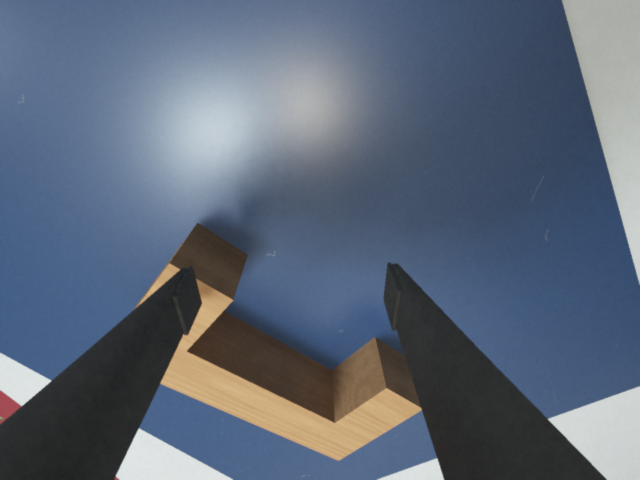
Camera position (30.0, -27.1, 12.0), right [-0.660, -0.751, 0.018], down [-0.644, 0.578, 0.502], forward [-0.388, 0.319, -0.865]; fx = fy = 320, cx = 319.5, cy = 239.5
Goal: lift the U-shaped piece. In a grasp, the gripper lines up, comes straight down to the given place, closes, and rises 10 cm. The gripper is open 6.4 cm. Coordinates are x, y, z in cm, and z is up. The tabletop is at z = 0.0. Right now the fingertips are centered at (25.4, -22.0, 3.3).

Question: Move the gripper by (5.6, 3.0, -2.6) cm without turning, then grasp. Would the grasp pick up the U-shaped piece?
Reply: No

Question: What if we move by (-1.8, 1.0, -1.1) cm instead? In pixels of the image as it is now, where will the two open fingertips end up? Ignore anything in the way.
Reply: (226, 307) and (385, 303)

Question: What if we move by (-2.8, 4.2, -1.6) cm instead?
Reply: (200, 347) and (339, 344)

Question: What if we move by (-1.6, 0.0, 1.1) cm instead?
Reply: (225, 335) and (418, 330)
